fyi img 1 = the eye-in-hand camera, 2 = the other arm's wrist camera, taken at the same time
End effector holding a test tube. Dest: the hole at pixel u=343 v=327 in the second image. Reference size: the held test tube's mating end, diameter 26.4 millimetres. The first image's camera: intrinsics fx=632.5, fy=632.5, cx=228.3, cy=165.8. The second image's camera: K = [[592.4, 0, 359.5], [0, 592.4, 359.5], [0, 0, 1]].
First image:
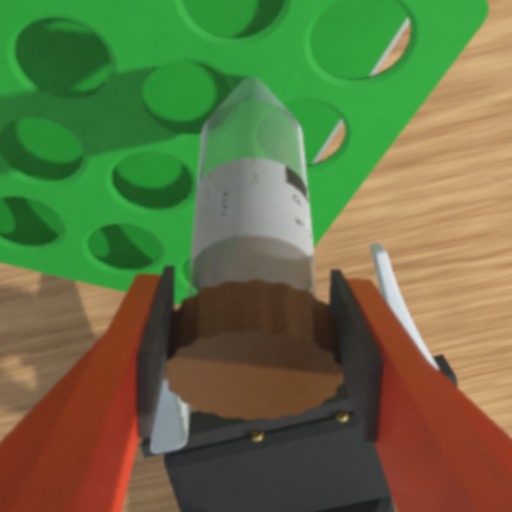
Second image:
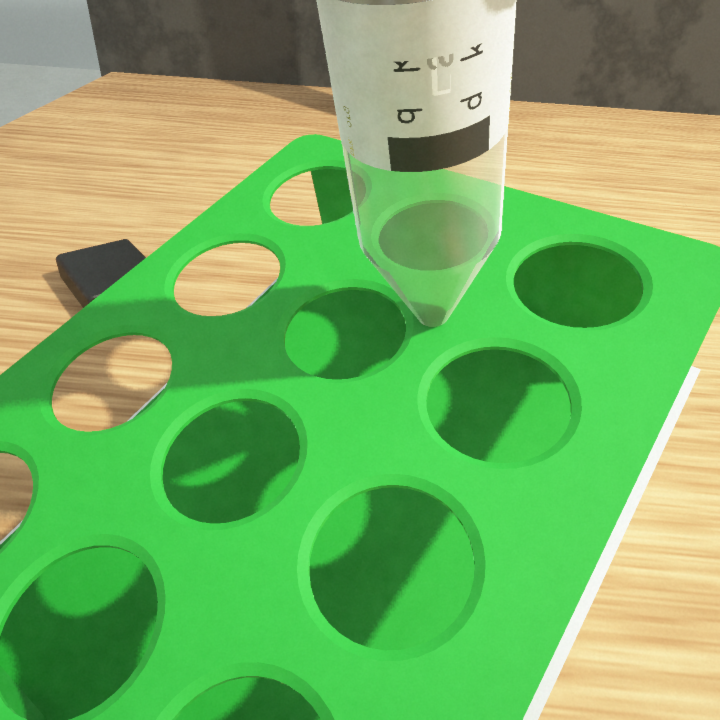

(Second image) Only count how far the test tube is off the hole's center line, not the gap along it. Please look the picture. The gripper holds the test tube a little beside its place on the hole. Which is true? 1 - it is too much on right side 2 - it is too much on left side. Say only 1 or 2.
1

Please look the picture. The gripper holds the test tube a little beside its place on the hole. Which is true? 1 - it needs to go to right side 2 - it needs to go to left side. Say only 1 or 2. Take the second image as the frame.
2

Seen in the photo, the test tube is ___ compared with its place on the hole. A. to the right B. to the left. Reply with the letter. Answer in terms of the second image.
A
